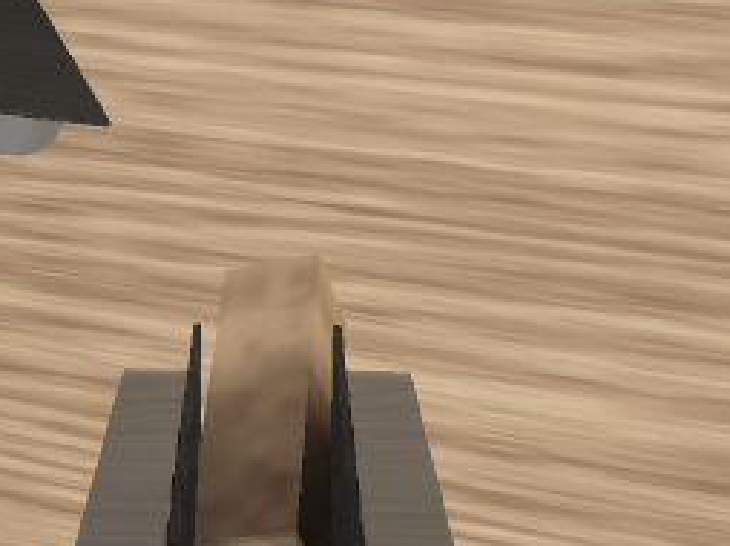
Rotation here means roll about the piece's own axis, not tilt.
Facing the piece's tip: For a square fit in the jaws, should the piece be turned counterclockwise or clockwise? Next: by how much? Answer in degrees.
Counterclockwise, 17.8°
